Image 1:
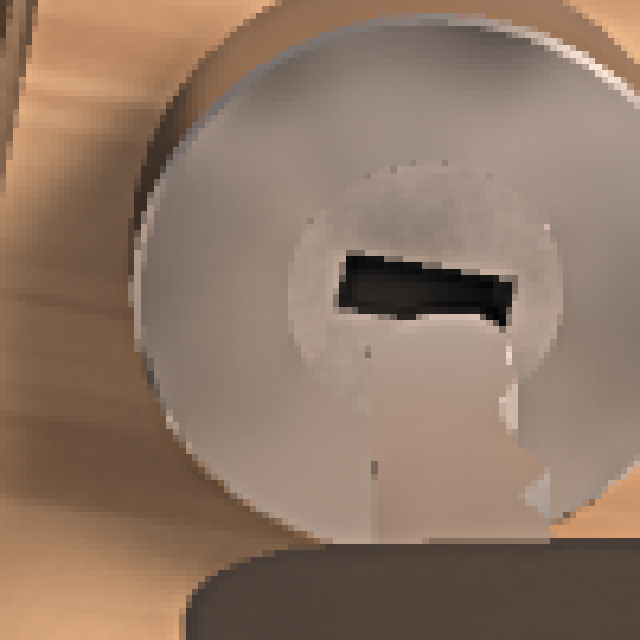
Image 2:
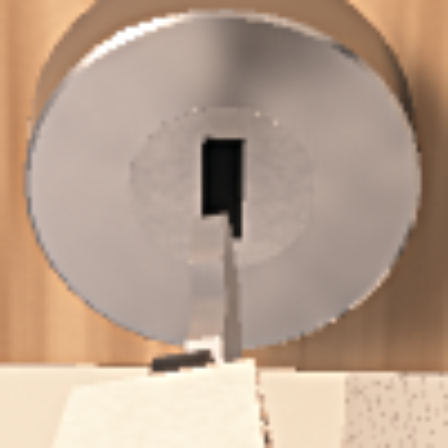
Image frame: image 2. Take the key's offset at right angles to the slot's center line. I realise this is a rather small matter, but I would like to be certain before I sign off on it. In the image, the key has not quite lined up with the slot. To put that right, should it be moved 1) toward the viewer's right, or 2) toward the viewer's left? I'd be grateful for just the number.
1
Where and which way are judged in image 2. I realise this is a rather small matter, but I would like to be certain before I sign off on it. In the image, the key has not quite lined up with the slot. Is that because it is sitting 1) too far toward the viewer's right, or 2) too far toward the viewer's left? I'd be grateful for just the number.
2
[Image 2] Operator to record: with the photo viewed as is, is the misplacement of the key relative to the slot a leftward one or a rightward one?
Leftward
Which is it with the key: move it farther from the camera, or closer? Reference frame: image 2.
Move it farther from the camera, 0.7 mm.
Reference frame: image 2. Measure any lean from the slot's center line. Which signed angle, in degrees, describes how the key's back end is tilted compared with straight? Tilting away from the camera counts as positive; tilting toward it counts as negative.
+2°
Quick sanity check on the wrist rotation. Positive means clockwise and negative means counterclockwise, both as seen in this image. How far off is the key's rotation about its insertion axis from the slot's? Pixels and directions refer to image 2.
-13°
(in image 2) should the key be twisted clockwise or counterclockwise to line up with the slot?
clockwise
